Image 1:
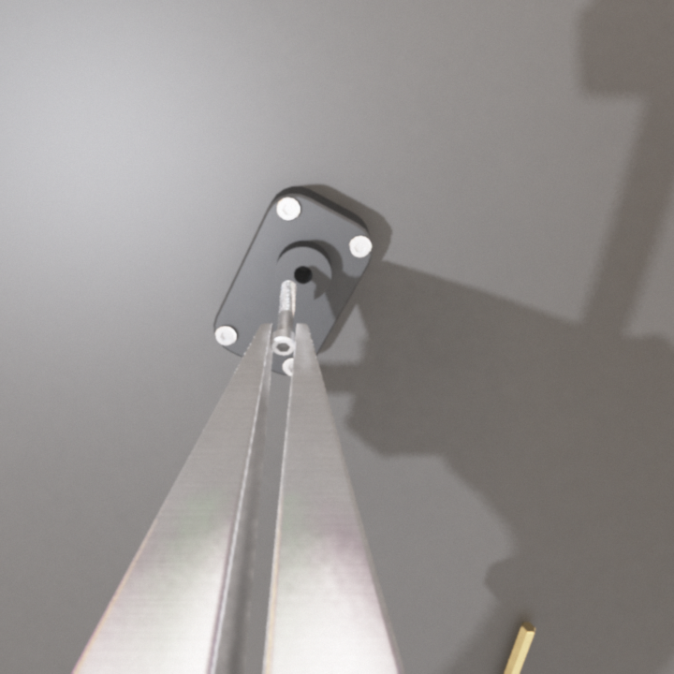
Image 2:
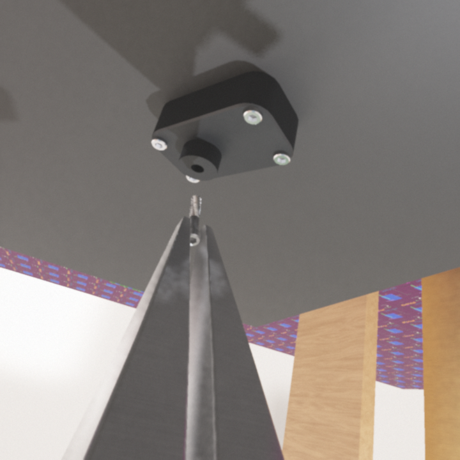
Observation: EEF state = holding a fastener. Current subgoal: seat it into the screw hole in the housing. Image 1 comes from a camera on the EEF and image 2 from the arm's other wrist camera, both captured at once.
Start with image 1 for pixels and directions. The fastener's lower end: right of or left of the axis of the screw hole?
left
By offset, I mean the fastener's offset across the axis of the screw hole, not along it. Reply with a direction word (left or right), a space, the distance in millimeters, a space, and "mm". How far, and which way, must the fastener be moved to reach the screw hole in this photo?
right 3.4 mm
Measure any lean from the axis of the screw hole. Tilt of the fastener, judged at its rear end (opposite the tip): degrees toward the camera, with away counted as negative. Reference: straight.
-21°
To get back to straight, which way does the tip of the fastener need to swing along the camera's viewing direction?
Away from the camera
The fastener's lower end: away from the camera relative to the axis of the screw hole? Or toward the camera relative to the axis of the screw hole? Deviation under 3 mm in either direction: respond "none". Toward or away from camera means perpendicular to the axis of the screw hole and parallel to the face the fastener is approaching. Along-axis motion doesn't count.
none
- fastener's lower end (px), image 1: [289, 286]
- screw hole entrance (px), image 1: [303, 275]
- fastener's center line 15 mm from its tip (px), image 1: [285, 324]
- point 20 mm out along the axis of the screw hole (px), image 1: [300, 297]
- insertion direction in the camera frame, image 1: [-0.02, -0.39, 0.92]
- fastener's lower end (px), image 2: [196, 198]
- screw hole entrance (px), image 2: [197, 168]
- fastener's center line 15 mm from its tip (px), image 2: [193, 224]
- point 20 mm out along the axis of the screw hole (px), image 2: [184, 210]
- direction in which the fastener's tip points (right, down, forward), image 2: [0.00, -0.70, 0.71]
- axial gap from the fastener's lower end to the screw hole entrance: 12.8 mm
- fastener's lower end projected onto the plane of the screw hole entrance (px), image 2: [203, 173]
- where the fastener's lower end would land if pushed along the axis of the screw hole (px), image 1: [291, 272]
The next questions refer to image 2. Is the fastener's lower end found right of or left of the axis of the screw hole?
right
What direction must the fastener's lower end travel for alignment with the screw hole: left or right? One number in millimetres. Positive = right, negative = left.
-3.0
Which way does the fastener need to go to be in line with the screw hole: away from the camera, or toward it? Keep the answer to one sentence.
It needs to go toward the camera.
